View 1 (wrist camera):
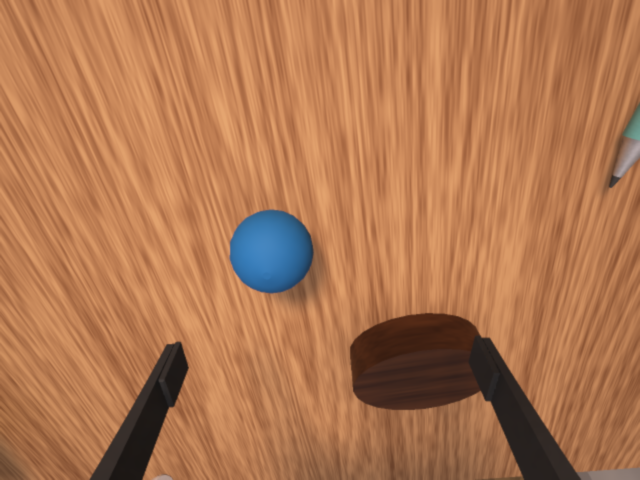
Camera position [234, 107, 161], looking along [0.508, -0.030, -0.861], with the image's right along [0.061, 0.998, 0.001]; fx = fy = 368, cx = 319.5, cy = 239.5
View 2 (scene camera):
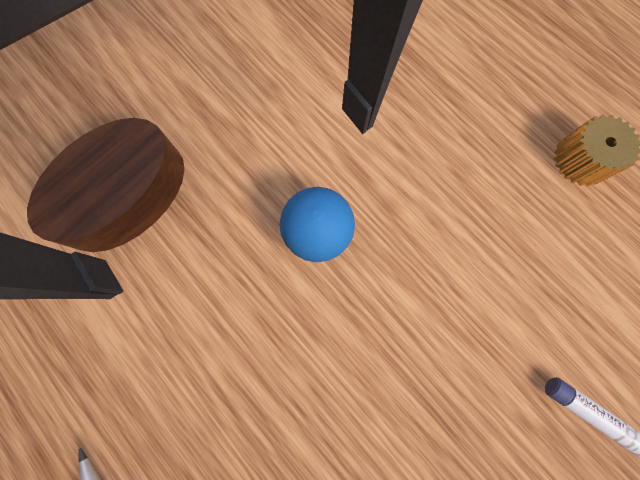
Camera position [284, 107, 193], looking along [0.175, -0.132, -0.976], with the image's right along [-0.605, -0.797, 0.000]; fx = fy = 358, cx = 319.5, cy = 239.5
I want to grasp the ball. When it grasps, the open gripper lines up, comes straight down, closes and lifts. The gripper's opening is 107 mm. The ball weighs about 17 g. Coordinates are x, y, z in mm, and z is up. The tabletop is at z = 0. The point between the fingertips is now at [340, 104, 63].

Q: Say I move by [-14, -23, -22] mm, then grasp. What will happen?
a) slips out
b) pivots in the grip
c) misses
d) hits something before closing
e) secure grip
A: c
